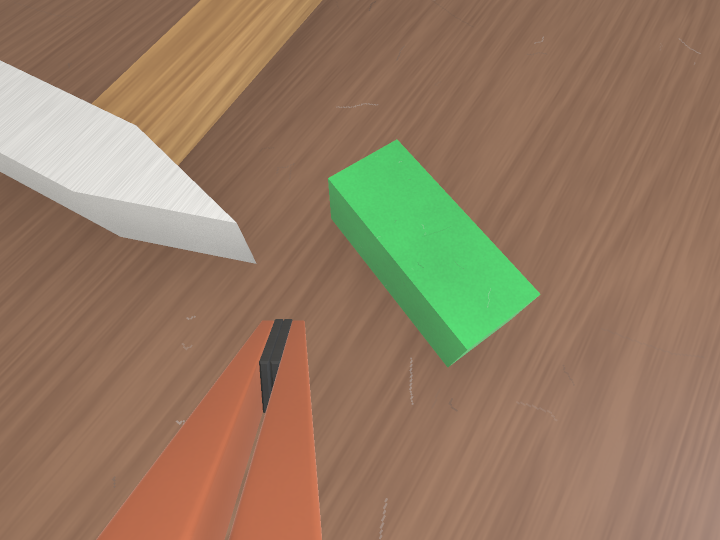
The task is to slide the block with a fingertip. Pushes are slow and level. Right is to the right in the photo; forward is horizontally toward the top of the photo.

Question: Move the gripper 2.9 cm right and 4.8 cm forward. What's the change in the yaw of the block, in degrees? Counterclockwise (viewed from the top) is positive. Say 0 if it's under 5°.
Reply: -30
